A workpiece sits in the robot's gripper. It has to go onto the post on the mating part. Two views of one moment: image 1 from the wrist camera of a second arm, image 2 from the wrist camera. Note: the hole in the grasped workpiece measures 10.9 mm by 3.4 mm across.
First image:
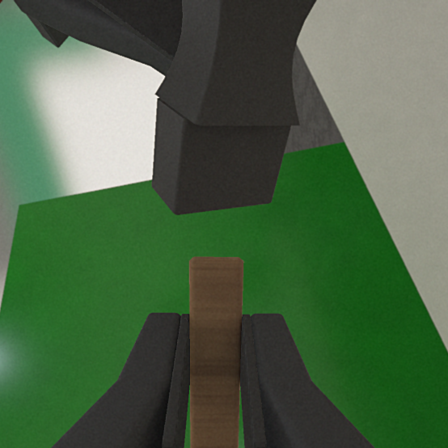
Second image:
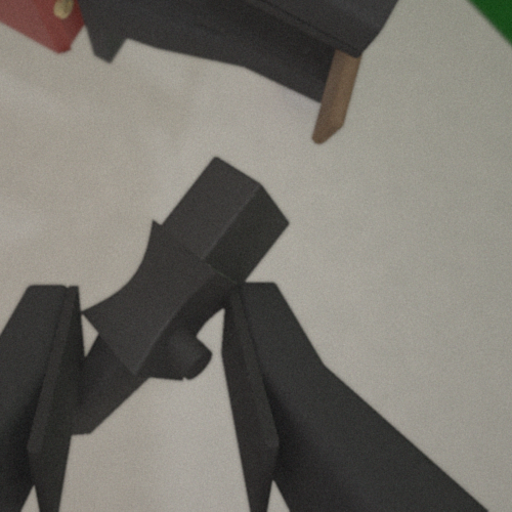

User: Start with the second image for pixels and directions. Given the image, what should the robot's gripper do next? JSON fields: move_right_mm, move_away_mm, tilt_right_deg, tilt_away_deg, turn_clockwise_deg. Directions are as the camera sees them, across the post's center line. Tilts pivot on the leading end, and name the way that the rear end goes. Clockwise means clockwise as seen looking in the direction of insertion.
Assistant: {"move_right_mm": 8.1, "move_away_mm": 2.2, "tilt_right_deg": 21, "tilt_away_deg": -5, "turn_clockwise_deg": 31}

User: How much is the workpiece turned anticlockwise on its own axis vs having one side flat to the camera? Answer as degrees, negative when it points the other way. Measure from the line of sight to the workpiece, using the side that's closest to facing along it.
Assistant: +28

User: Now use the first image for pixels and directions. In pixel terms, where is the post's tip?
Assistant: (216, 257)

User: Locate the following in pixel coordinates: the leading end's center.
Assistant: (212, 195)

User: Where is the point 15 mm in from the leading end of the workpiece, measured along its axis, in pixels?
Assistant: (228, 95)

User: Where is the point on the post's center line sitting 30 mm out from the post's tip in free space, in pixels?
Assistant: (218, 85)

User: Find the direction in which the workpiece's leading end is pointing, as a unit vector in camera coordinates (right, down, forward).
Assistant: [-0.16, 0.83, 0.54]

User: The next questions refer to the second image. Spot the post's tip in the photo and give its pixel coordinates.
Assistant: (325, 135)

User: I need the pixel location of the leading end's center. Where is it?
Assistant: (255, 190)

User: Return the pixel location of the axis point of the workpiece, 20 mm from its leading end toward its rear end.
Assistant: (176, 291)

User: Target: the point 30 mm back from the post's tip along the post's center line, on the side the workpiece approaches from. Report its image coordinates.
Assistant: (275, 317)

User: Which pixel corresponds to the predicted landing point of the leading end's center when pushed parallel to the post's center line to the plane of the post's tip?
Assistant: (276, 118)

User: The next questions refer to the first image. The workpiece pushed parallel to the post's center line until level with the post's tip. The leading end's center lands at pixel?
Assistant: (211, 271)
